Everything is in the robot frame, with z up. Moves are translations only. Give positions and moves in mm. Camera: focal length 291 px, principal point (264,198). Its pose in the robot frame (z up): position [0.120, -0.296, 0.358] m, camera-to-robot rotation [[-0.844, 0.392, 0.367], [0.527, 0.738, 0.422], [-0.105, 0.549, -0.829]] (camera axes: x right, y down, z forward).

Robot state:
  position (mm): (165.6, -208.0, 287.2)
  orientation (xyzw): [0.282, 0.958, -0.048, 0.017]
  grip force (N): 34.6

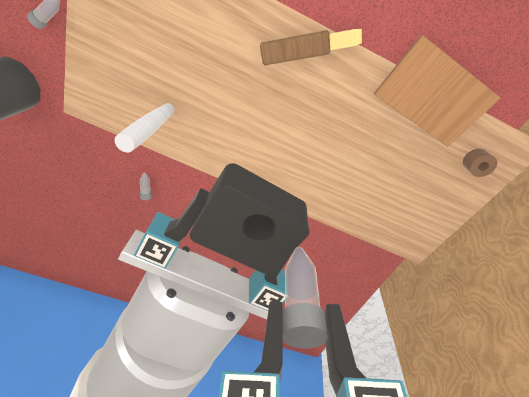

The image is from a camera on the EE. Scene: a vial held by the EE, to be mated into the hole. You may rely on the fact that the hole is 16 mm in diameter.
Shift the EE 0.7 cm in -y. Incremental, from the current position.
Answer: (0.0, -7.0, 0.0)
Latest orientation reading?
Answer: [0.282, 0.958, -0.048, 0.017]
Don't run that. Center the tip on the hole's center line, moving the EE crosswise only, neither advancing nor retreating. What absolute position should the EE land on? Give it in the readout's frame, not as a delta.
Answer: (175.6, -228.0, 288.6)
